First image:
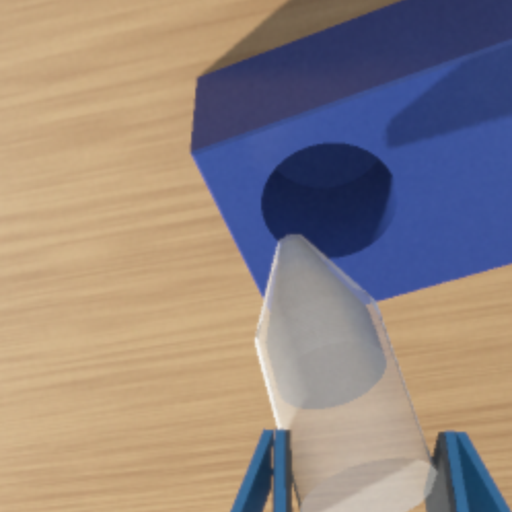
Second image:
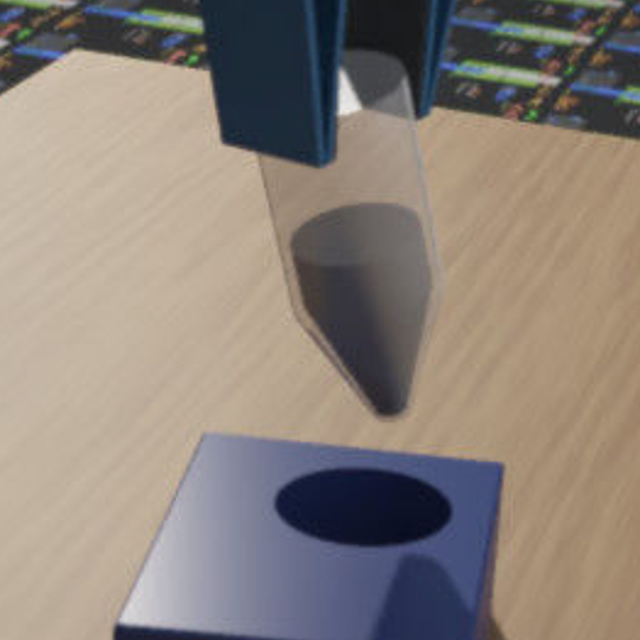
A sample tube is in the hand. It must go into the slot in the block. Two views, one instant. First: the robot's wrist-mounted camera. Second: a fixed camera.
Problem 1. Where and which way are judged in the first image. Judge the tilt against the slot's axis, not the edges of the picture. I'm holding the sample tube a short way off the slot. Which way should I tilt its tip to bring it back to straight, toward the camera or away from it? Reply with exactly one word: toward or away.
away

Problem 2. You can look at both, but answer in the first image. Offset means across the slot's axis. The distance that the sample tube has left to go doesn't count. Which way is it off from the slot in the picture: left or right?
Left

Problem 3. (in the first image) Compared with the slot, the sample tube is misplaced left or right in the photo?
Left

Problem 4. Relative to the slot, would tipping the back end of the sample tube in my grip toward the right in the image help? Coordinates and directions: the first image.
No

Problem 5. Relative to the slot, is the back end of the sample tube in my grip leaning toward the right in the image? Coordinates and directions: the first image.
Yes

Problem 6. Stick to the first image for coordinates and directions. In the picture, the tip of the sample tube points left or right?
left
